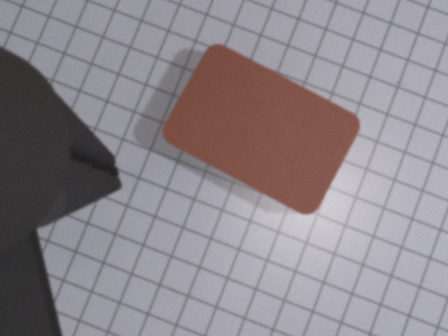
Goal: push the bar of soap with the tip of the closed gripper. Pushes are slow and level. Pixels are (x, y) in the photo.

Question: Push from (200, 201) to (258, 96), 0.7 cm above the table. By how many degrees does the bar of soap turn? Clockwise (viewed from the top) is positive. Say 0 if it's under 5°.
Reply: 48
